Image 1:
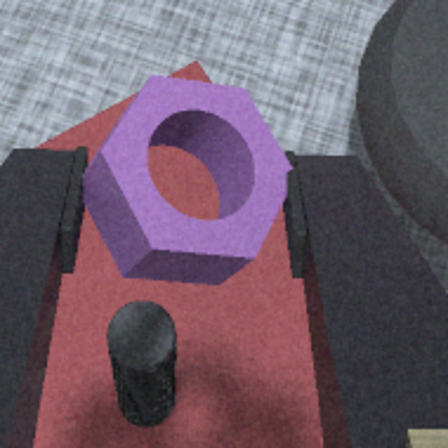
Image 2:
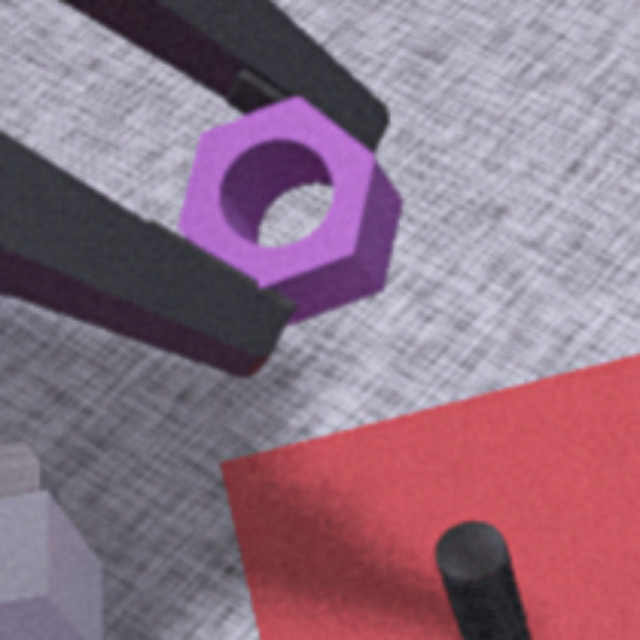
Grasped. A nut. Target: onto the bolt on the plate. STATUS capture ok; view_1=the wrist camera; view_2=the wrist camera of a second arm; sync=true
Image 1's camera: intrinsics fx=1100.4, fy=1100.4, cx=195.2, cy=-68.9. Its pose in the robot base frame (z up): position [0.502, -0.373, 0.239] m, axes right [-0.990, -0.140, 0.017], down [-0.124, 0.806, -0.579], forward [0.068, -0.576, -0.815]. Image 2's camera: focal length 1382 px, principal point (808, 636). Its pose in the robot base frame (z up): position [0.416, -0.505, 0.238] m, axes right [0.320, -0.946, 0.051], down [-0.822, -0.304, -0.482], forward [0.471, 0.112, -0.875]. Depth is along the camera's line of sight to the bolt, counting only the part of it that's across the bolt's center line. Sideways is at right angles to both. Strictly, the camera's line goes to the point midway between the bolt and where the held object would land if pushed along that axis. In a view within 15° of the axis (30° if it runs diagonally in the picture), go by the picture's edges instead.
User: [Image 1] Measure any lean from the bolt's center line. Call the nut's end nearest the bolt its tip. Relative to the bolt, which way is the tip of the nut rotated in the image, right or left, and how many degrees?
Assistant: Left, 19.9 degrees
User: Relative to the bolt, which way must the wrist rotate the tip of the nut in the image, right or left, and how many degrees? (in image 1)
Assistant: Right, 19.9 degrees
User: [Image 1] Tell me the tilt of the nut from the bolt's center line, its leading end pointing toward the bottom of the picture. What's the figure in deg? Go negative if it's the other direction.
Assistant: -0.9
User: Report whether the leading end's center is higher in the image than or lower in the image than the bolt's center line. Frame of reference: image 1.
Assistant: Lower
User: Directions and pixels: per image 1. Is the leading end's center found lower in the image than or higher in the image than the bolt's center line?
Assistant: Lower
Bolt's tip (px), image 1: (141, 333)
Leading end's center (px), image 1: (169, 196)
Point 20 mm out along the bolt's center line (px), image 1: (138, 297)
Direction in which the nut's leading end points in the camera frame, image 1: [-0.36, 0.53, 0.77]
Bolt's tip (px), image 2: (470, 548)
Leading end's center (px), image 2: (312, 235)
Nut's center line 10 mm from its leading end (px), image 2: (276, 193)
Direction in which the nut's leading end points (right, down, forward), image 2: [0.03, 0.16, 0.99]
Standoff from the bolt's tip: 72.2 mm
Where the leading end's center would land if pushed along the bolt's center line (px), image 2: (432, 569)
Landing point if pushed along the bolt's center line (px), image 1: (170, 362)
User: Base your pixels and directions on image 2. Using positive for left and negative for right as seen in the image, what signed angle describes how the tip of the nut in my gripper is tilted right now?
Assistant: -11.3°
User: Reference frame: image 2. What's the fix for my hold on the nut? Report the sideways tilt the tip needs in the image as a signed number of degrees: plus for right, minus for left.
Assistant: -11.3°
